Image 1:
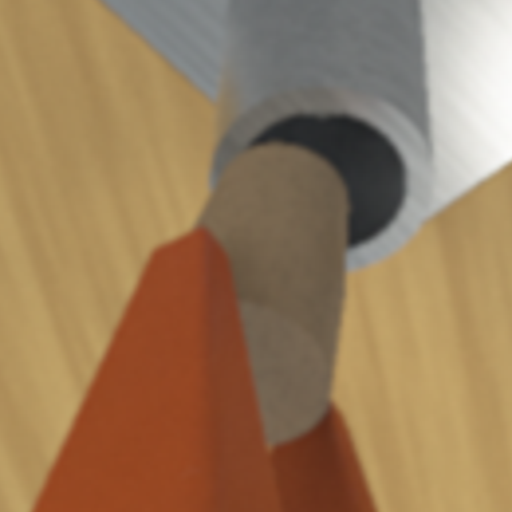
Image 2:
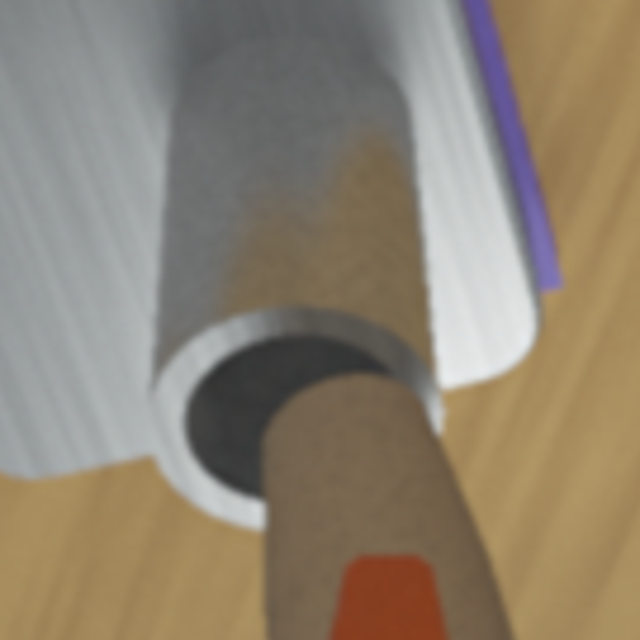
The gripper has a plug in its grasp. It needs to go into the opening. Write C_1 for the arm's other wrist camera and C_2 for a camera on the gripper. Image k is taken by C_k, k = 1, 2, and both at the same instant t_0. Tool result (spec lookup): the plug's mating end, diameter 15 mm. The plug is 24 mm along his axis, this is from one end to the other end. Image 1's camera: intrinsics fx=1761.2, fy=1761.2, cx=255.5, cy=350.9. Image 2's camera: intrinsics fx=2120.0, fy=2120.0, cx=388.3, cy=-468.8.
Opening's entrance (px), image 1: (321, 184)
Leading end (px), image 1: (282, 198)
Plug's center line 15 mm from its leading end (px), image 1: (255, 302)
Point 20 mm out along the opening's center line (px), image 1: (320, 320)
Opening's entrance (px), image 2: (295, 421)
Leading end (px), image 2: (347, 439)
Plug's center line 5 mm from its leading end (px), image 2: (359, 498)
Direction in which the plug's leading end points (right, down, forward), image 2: [-0.18, -0.41, 0.89]
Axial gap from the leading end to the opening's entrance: 1.0 mm
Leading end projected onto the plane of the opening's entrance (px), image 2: (347, 429)
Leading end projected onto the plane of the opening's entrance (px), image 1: (282, 192)

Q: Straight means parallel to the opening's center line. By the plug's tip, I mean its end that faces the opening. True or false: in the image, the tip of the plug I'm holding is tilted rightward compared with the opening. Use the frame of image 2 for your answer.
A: False

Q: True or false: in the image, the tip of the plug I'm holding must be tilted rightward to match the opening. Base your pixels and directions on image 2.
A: True

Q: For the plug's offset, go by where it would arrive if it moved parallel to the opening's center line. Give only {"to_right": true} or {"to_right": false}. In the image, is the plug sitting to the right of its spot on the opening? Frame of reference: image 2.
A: {"to_right": true}

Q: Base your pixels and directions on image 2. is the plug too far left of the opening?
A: no

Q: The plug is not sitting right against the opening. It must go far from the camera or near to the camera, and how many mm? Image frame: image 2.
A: Near to the camera, by 0.9 mm.

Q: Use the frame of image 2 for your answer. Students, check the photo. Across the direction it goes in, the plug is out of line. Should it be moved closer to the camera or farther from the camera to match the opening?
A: Closer

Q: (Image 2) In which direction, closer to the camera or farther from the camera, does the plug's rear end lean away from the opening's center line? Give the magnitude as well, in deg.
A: Farther, 2°

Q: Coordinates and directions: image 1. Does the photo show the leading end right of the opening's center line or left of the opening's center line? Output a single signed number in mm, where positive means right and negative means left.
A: -3.6

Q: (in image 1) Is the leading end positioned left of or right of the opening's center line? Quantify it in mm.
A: Left, 3.6 mm
